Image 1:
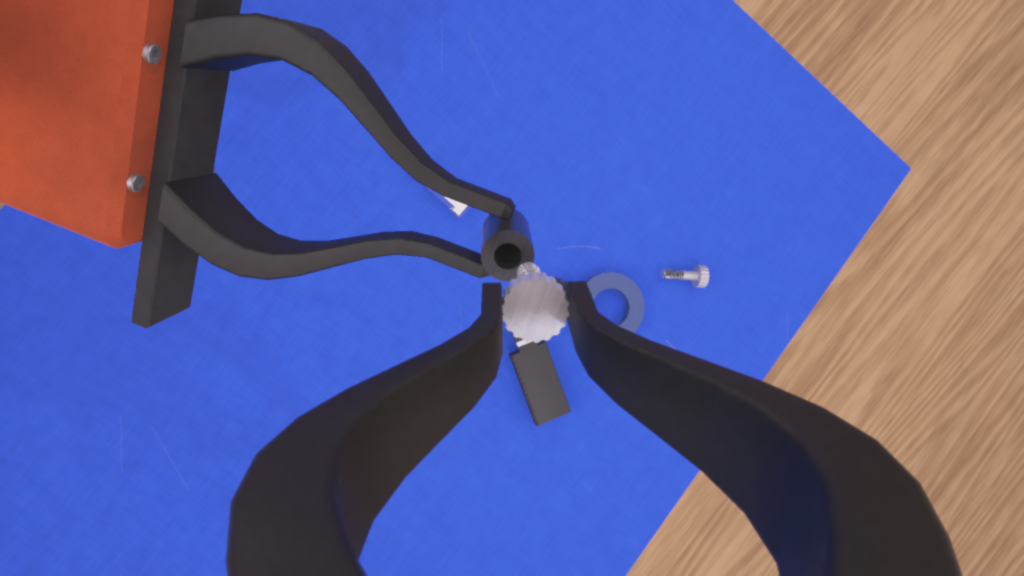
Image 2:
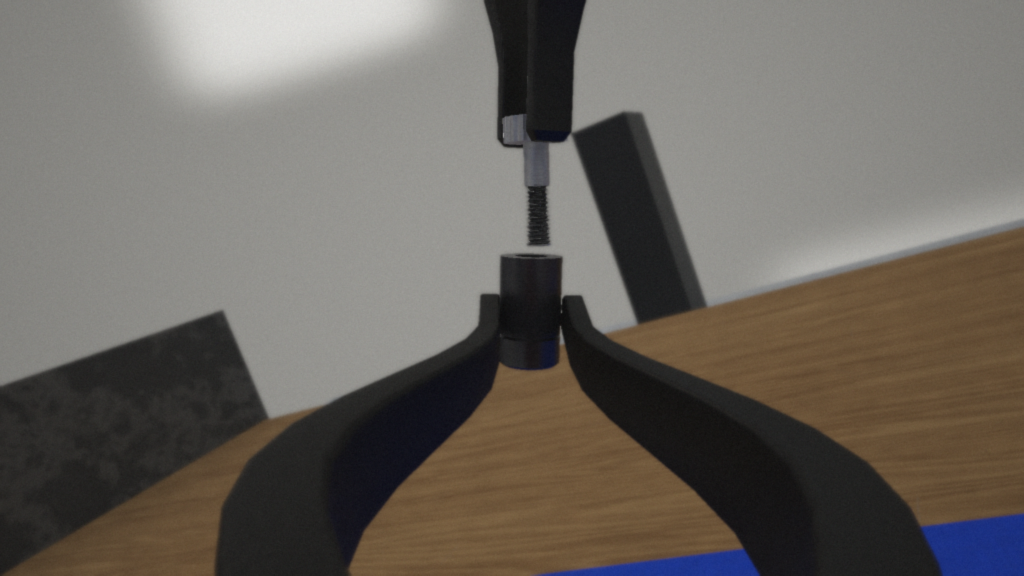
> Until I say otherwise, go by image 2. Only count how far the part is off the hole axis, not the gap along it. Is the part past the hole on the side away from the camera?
Yes
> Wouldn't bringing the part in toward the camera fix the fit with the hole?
Yes
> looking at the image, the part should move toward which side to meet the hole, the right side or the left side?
the left side
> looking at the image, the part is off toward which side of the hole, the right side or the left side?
the right side
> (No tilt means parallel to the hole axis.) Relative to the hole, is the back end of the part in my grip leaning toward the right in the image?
No
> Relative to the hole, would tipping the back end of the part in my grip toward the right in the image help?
Yes
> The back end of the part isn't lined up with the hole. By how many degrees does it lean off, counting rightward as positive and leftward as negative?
-3°
